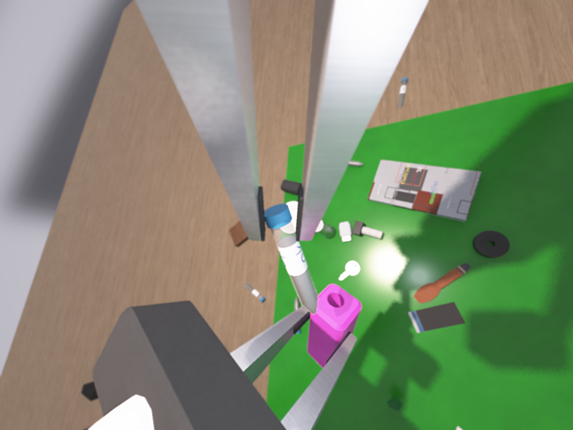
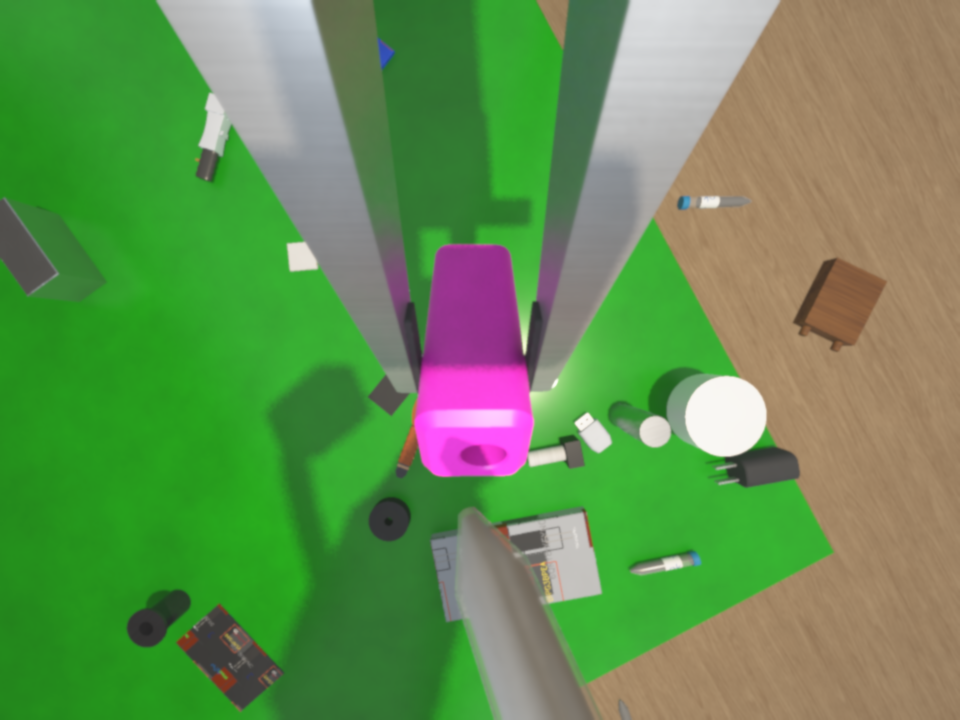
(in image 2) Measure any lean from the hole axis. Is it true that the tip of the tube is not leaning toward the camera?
Yes

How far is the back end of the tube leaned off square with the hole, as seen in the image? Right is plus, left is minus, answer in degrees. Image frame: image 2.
21°

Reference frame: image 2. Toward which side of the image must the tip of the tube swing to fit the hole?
Right

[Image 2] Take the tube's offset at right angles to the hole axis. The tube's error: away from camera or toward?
Toward the camera.

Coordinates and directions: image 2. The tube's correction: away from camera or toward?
Away from the camera.

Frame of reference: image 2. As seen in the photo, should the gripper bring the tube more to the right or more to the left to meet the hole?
It should bring it more to the right.
